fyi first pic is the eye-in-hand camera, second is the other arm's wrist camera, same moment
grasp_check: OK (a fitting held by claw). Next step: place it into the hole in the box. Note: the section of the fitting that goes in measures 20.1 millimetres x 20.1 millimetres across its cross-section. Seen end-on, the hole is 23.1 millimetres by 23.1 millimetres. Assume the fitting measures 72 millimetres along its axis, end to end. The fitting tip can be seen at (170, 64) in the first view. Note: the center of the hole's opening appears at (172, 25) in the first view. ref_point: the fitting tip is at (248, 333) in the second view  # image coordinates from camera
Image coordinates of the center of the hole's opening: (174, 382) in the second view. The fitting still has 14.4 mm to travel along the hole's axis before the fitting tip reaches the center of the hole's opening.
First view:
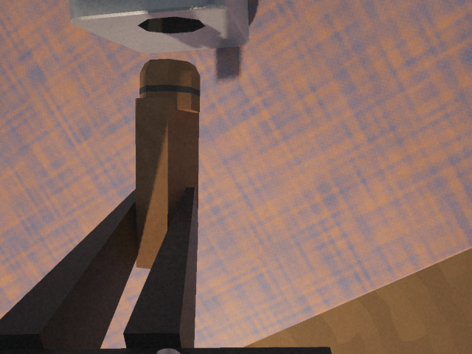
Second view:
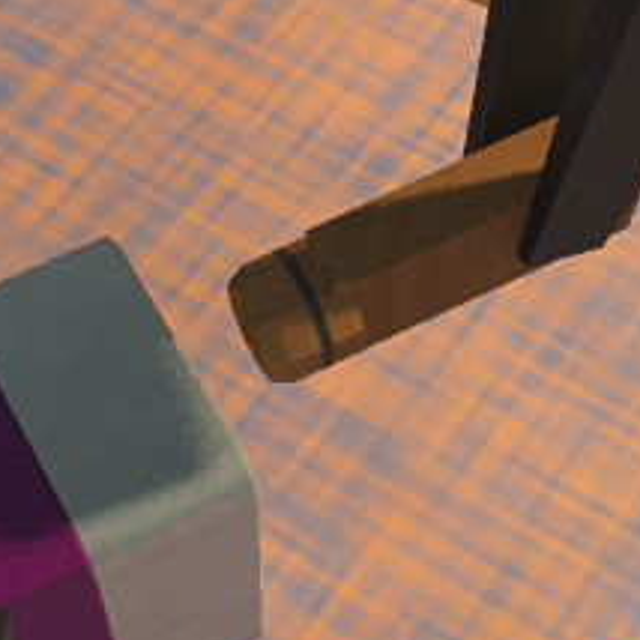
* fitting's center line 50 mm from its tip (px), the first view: (169, 200)
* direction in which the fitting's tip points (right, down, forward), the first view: [0.02, -1.00, -0.09]
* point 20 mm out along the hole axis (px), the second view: (277, 335)
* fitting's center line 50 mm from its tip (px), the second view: (513, 211)
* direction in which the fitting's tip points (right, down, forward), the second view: [-0.91, 0.42, -0.05]
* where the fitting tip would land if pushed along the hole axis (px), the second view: (172, 367)
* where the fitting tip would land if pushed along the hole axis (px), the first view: (167, 22)
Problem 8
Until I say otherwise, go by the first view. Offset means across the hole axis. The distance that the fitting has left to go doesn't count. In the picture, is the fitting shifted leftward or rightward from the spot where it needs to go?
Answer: It's shifted leftward.
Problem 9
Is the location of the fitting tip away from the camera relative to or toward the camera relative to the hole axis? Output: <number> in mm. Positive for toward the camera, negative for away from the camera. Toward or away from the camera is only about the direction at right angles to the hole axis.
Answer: 4.7
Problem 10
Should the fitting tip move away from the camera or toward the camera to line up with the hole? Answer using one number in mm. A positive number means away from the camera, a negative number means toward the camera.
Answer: 4.7
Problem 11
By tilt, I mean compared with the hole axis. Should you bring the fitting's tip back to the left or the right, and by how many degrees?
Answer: The left, 4.5°
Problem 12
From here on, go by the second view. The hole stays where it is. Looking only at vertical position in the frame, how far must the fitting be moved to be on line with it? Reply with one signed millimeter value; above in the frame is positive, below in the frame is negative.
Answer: -2.4 mm
